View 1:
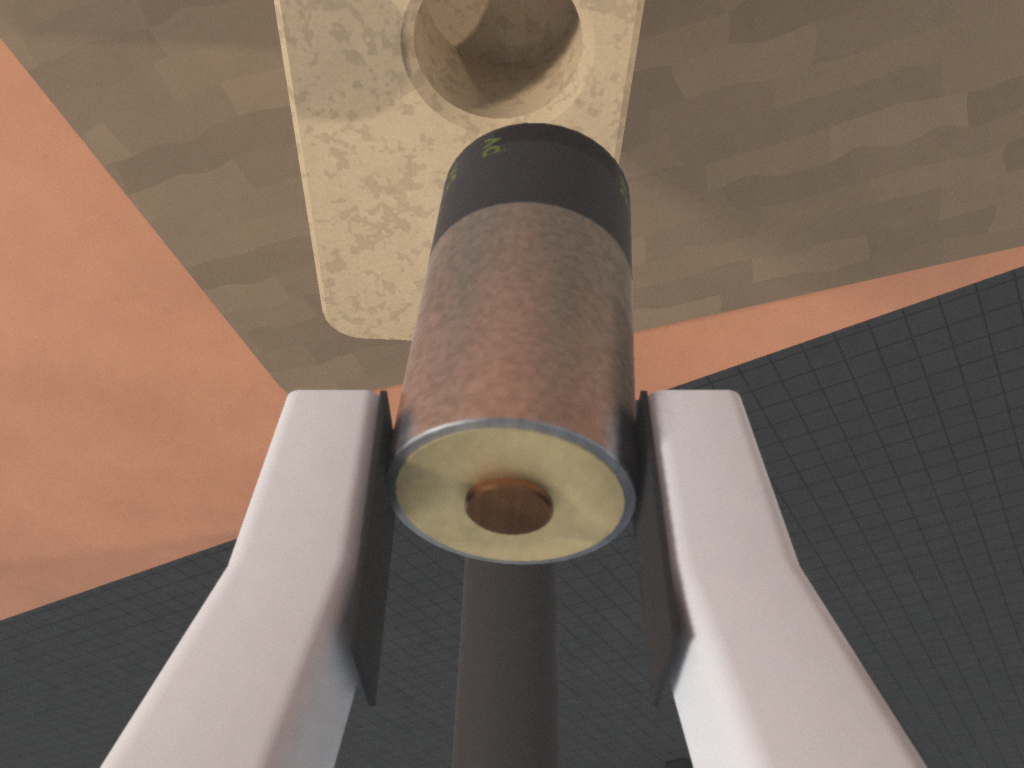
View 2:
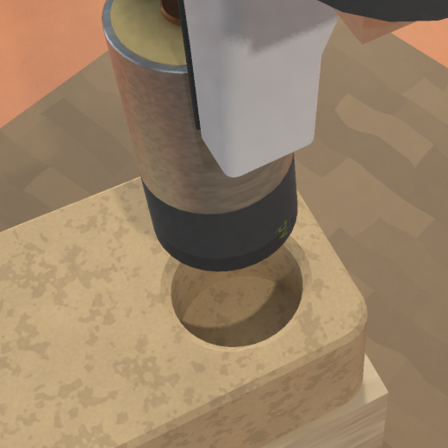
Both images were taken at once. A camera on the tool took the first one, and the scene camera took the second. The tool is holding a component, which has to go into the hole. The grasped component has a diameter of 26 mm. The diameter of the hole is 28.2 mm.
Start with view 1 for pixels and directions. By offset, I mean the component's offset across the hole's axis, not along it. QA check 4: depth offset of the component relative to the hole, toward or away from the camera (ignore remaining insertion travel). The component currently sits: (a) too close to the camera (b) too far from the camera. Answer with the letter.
b

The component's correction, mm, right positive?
-6.5 mm

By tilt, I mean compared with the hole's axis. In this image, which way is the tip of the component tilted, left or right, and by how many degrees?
Right, 3.1 degrees

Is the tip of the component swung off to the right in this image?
Yes.

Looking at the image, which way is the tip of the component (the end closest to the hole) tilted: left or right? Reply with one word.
right
